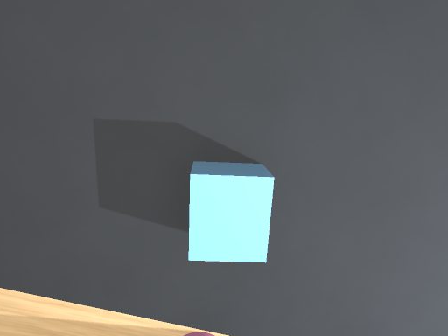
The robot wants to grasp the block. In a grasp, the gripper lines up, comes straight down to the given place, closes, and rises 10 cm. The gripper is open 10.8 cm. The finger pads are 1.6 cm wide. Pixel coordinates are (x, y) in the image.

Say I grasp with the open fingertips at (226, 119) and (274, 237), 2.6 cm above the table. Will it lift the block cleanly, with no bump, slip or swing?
No
